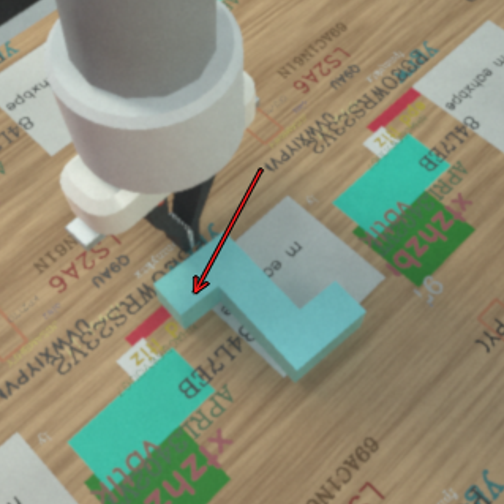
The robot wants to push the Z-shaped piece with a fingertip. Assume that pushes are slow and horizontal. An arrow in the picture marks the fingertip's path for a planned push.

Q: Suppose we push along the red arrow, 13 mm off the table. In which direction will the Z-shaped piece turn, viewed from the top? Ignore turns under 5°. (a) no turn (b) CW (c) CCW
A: c
